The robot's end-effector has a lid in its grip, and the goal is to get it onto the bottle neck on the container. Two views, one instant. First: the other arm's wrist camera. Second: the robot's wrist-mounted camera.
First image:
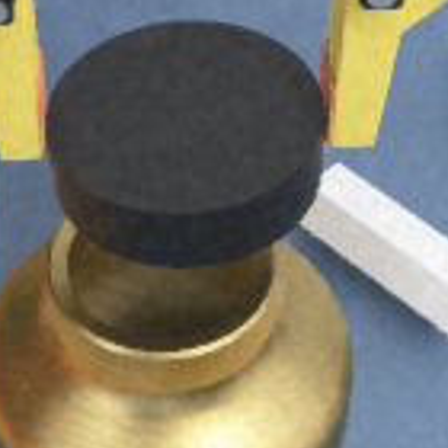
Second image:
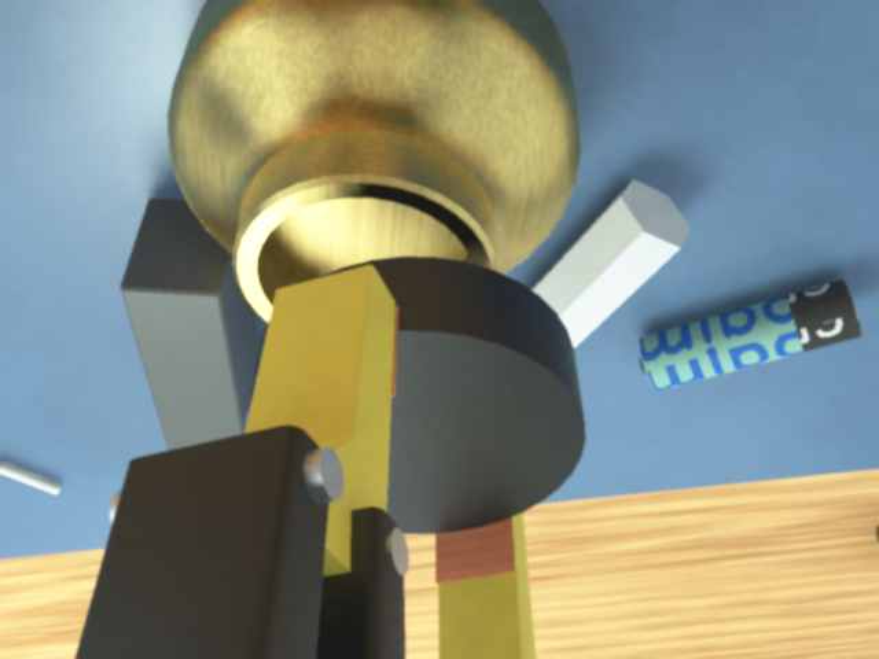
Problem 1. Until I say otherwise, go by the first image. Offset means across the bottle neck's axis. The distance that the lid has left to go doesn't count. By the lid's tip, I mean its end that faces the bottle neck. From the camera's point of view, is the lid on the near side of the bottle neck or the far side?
The far side.

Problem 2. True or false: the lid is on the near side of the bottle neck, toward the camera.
False

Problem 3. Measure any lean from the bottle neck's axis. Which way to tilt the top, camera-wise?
Toward the camera.

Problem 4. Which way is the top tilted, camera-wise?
Away from the camera.

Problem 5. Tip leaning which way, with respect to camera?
Toward the camera.

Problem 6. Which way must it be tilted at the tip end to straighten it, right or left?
left

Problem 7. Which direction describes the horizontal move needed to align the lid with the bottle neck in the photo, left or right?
Left

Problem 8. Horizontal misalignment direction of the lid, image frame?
right
